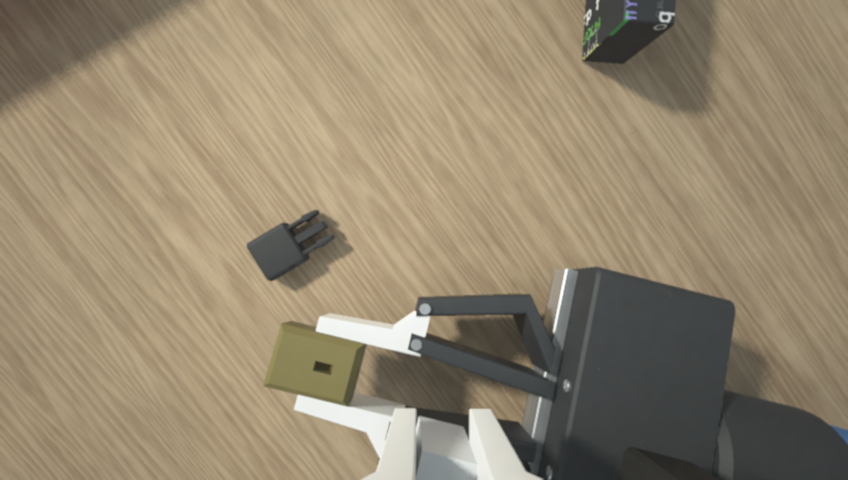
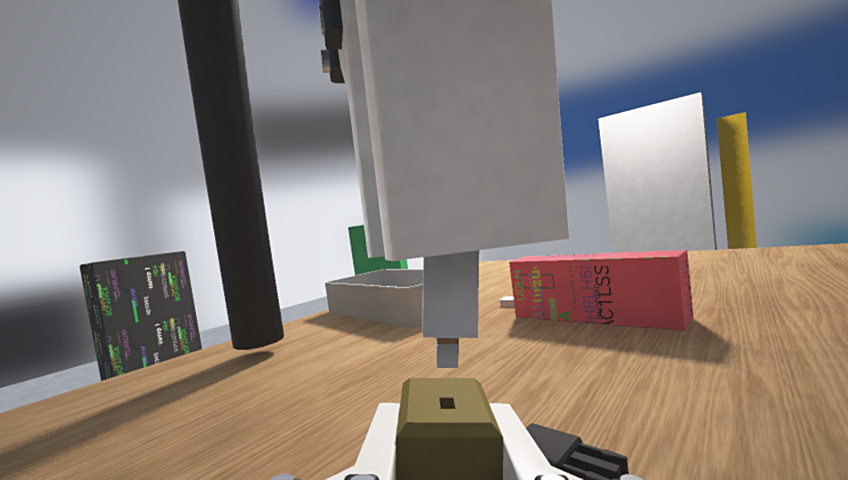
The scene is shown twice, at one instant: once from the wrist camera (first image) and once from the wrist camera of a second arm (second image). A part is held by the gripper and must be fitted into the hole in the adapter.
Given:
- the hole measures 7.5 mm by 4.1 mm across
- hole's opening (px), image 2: (447, 403)
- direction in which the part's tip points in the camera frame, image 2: [-0.01, 1.00, 0.02]
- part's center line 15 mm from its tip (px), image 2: (447, 264)
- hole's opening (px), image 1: (323, 367)
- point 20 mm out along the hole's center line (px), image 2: (448, 330)
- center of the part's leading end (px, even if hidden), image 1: (437, 427)
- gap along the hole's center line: 26 mm
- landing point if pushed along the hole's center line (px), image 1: (432, 404)

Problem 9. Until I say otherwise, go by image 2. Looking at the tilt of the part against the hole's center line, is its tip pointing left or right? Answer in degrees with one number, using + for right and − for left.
0

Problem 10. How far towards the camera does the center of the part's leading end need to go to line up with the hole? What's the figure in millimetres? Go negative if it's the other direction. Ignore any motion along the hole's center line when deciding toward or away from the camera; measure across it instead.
-47

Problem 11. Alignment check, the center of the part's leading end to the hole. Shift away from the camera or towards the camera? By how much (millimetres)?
away, 47 mm

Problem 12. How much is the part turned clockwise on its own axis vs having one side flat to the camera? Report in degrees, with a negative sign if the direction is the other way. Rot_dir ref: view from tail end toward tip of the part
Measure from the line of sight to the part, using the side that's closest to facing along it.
-4

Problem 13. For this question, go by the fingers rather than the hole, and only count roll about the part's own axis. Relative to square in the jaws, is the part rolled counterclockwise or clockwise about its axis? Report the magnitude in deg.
clockwise, 13 deg
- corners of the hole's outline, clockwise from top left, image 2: (439, 397), (453, 397), (455, 409), (440, 409)

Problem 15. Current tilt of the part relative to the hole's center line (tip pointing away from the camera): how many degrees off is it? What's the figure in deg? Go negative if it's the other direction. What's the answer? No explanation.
0

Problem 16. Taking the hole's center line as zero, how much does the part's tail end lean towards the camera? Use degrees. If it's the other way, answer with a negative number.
0
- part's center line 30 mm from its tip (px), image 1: (445, 467)
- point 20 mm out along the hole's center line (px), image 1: (310, 379)
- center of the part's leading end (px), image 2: (446, 361)
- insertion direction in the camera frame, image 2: [-0.01, 1.00, 0.02]
